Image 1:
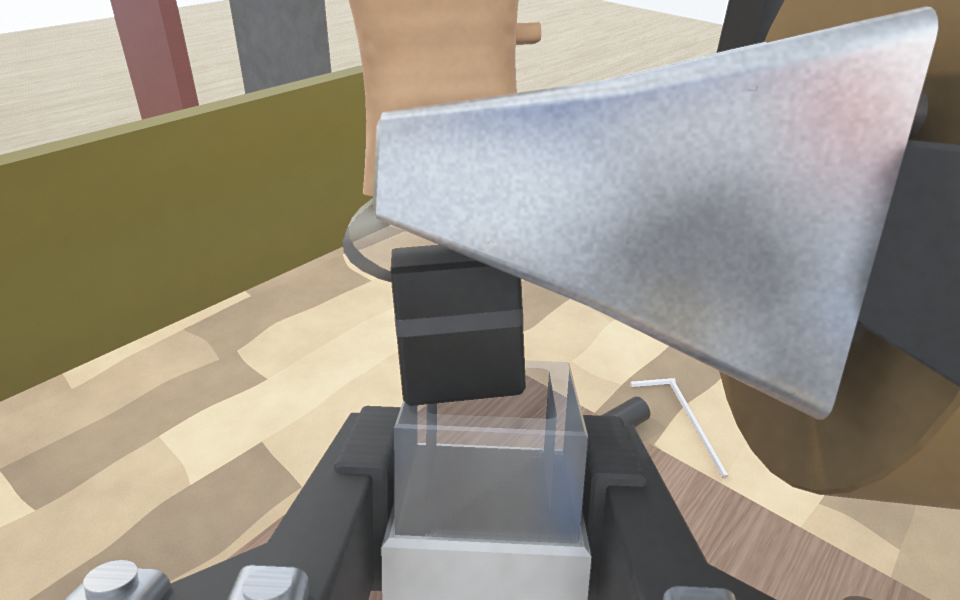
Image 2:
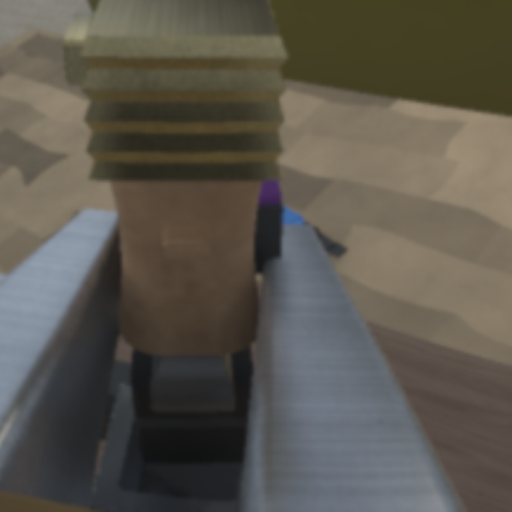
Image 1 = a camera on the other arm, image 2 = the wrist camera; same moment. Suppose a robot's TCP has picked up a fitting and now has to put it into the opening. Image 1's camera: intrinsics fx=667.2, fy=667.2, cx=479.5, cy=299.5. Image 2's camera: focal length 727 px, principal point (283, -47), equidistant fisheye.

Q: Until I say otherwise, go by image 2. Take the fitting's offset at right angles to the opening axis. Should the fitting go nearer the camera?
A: Yes
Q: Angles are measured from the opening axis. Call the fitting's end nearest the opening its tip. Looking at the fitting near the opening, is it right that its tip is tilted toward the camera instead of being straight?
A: Yes
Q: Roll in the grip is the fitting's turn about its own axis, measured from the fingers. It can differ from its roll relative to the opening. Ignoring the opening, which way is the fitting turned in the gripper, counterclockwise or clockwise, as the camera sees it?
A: It's turned counterclockwise in the gripper.
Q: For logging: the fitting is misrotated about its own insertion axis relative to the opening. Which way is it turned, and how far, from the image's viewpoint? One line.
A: counterclockwise 8 degrees
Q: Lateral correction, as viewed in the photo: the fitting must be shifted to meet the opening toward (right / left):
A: Left
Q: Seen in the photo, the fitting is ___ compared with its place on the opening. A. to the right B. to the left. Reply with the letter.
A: A
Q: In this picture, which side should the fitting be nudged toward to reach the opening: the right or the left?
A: It should be nudged toward the left.
